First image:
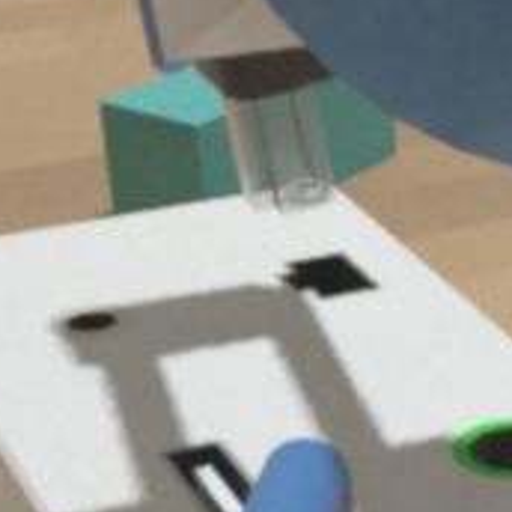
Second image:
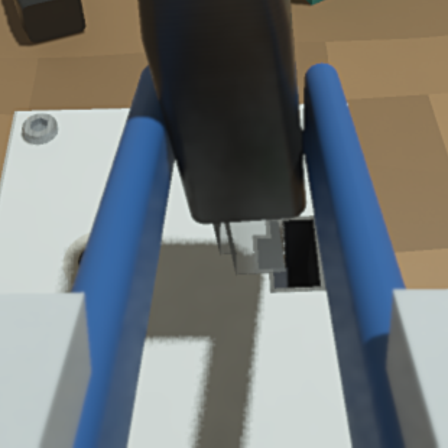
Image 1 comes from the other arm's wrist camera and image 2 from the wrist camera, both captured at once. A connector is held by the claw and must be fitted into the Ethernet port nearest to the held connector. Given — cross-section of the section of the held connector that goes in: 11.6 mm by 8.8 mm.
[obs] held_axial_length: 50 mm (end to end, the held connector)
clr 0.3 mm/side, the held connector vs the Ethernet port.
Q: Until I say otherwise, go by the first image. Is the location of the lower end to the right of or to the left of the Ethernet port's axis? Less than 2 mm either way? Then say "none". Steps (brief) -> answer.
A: Lower end at (294, 194), Ethernet port at (331, 275)
Gap along the axis ≈ 13.7 mm
Pushed straight in, it lands at (303, 300)
Its miss has a component of 30.5 px left
Scale that way ≈ 8.18 px/mm
Offset = 30.5 / 8.18 = 3.7 mm
Answer: Left
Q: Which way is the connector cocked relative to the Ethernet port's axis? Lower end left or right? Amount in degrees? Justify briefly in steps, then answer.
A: Lower end at (294, 194)
10 mm back along its center line: (278, 115)
If it were straight, that would be at (288, 113)
The difference has a component of 10.5 px left
At about 8.75 px/mm, that's 10.5 / 8.75 = 1.2 mm
Its upper end leans asin(1.2 / 10) = 7° that way, so its lower end points right
Answer: Right, 7°
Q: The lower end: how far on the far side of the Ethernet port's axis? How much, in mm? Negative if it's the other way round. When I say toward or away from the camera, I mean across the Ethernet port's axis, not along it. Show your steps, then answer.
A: The first image: lower end at (294, 194), Ethernet port at (331, 275)
The second image: lower end at (260, 237), Ethernet port at (294, 252)
Let g be the gap along the axis, d the offset away from the first image's camera, and s the offset to the right in the first image
s ≈ -3.7 mm
In the first image it looks 9.7 mm out along the axis: 0.92 g + 0.4 d = 9.7
In the second image it looks 1.6 mm out along the axis: 0.52 g + 0.84 d - 0.15 s = 1.6
Solving: g = 13.7 mm, d = -7.2 mm
Answer: -7.2
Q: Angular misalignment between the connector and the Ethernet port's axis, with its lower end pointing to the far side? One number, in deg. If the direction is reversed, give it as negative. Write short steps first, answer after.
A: If it were straight, the connector would be seen about 69° from end-on
It's seen about 68° from end-on
Its upper end leans 69 - 68 = 1° to the near side, so its lower end points to the far side
Answer: +1
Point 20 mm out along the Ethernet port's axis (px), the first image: (321, 122)
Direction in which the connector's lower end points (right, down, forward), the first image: [0.08, 0.84, 0.54]
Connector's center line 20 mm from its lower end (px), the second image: (244, 145)
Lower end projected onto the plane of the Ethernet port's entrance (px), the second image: (258, 286)
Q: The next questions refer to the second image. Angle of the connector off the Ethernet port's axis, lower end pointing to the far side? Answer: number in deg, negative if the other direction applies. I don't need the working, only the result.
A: -1
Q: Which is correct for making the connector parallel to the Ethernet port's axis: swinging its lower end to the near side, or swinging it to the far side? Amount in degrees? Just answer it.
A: Far side, 1°
